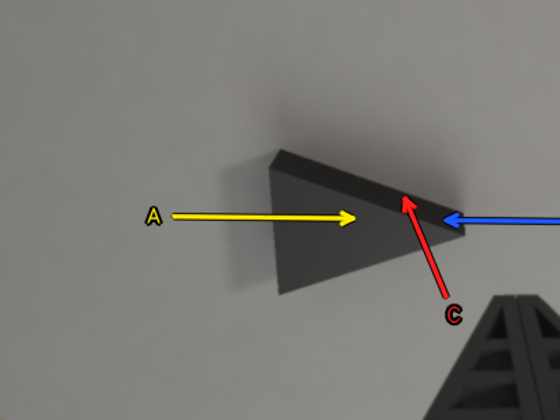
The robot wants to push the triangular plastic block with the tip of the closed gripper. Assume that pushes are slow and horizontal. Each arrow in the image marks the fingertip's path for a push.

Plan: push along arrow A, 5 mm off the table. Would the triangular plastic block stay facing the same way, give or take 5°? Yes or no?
Yes
